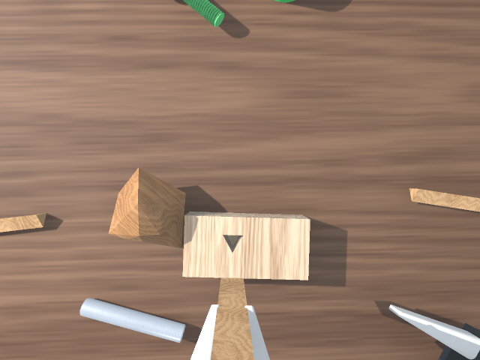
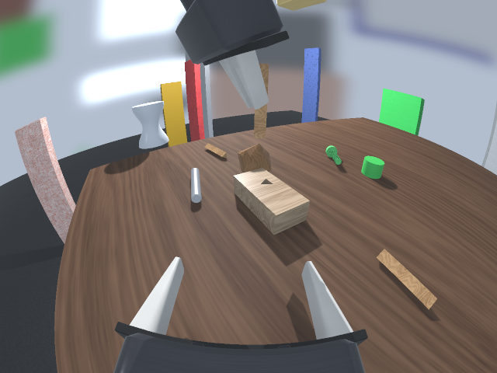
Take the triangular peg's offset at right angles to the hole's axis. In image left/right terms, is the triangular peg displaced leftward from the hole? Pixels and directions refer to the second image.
Yes
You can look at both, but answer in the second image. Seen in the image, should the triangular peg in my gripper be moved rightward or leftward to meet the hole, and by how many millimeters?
Rightward, 8.9 mm
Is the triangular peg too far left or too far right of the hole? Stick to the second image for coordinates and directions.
left
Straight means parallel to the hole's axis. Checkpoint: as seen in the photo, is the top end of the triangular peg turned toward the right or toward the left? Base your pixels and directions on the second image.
right
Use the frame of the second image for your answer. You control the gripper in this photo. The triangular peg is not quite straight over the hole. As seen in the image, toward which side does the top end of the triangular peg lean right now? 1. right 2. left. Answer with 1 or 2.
1
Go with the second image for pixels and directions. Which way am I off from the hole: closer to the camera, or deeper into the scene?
Closer to the camera.
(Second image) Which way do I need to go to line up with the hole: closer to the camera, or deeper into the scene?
Deeper into the scene.
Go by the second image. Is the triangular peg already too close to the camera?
Yes
